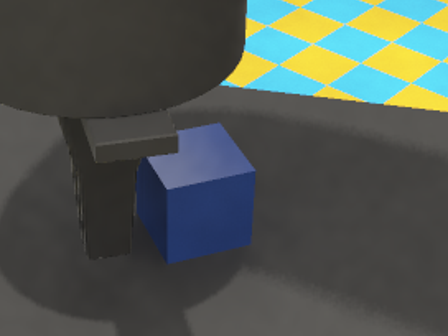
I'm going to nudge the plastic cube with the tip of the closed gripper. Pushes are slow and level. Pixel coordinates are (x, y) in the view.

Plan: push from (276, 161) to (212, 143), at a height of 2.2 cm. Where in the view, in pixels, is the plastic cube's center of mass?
(193, 192)

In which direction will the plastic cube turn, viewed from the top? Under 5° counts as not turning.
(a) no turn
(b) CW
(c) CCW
c
